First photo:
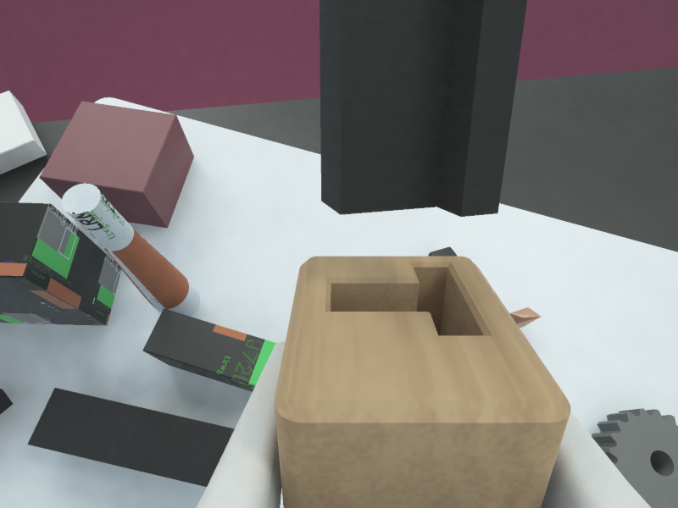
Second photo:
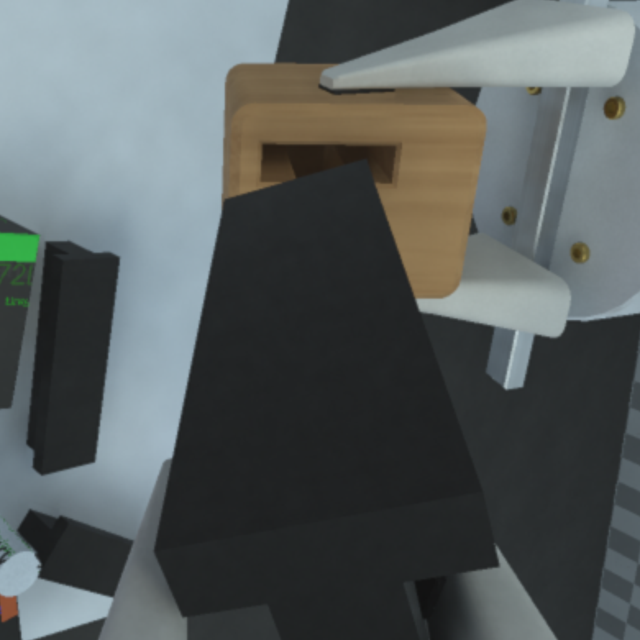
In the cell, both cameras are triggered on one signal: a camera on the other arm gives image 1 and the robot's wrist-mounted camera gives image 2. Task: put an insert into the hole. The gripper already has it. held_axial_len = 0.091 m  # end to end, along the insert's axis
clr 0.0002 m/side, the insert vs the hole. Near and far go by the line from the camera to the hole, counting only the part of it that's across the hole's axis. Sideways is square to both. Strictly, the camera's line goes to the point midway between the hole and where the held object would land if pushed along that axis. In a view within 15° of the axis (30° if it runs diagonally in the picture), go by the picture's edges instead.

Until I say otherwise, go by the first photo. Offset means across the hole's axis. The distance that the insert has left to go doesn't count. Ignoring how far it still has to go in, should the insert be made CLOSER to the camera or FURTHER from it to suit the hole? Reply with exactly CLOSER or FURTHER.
CLOSER
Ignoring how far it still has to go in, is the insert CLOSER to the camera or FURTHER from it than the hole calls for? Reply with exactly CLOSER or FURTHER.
FURTHER
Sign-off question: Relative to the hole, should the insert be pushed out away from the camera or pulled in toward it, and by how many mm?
In toward the camera, 4.3 mm
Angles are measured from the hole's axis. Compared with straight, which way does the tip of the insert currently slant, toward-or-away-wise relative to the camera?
Toward the camera
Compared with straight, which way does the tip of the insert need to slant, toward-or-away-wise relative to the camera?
Away from the camera
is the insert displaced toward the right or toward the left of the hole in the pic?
toward the left
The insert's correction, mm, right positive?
1.5 mm
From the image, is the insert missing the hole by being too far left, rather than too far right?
Yes
